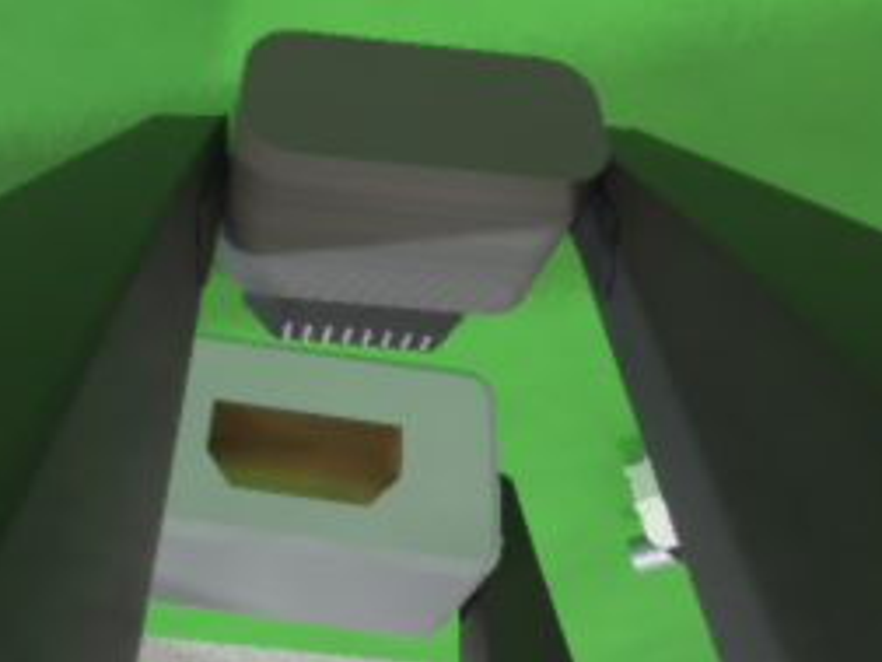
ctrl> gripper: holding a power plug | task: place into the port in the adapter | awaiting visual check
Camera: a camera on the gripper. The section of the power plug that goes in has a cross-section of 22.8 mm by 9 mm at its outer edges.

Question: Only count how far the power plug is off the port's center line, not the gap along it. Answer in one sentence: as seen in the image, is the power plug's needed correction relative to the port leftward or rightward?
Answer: Its needed correction is leftward.

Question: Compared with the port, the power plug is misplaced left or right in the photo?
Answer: Right

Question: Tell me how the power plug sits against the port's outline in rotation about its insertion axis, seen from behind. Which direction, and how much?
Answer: Counterclockwise, 4 degrees

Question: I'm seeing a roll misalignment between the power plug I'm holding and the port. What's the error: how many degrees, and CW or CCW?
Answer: 4° CCW

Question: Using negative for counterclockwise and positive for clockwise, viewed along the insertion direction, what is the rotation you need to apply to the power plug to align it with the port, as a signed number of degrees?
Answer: +4°

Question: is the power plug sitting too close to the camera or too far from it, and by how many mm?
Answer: too far from the camera, 6 mm

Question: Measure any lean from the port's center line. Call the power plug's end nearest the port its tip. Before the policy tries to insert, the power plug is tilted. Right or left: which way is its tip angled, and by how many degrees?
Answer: Left, 2 degrees

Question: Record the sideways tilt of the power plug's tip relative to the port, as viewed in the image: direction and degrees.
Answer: Left, 2°
